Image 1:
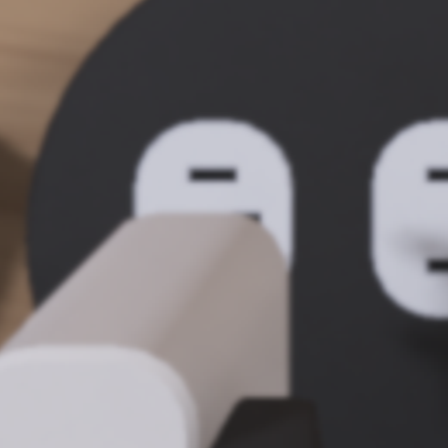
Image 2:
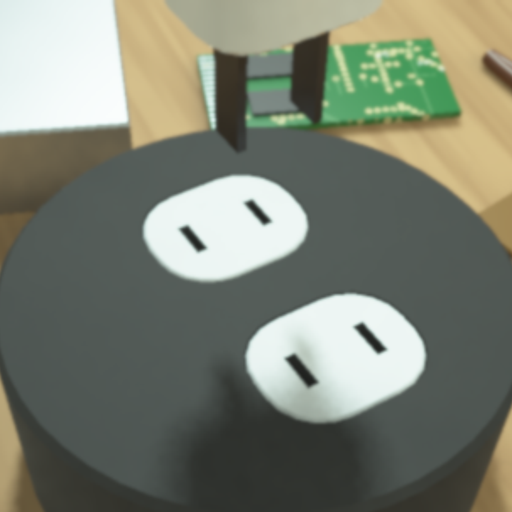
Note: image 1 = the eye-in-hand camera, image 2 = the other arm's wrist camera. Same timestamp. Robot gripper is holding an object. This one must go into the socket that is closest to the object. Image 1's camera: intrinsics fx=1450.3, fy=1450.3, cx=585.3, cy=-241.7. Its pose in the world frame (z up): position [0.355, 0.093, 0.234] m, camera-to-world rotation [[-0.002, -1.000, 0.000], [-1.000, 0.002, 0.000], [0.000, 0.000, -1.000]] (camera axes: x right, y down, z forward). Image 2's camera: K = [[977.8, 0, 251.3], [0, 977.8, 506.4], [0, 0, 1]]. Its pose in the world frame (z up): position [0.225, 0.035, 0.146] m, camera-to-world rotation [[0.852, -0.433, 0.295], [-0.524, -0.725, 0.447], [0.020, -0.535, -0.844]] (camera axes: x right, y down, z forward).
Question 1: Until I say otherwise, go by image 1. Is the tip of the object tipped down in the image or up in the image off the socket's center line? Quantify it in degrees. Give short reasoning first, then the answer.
Tip at (237, 269)
30 mm back along its center line: (166, 373)
If it were straight, that would be at (166, 373)
The difference has a component of 0.0 px up in the image
At about 9.88 px/mm, that's 0.0 / 9.88 = 0.0 mm
Its rear end leans asin(0.0 / 30) = 0° that way
So: 0 degrees

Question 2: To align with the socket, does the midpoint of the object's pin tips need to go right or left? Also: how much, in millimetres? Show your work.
Tip at (237, 269), socket at (213, 220)
Gap along the axis ≈ 24.2 mm
Pushed straight in, it lands at (279, 208)
Its miss has a component of 65.9 px right
Scale that way ≈ 7.21 px/mm
Offset = 65.9 / 7.21 = 9.1 mm
So: Left, 9.1 mm

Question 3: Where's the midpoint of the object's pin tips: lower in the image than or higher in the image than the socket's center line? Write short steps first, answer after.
Tip at (237, 269), socket at (213, 220)
Gap along the axis ≈ 24.2 mm
Pushed straight in, it lands at (279, 208)
Its miss has a component of 12.5 px up in the image
Scale that way ≈ 7.21 px/mm
Offset = 12.5 / 7.21 = 1.7 mm
So: Higher
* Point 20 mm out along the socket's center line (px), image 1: (172, 271)
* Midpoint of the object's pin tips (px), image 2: (268, 127)
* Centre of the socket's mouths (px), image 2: (225, 225)
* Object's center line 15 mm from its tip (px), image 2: (272, 27)
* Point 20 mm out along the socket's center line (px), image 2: (225, 121)
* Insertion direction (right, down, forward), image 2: [-0.02, 0.54, 0.84]
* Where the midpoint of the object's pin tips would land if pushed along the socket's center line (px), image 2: (263, 254)

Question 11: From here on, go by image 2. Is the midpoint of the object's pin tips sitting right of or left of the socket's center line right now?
Right

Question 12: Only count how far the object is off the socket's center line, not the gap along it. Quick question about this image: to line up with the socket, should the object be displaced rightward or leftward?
It should be displaced leftward.
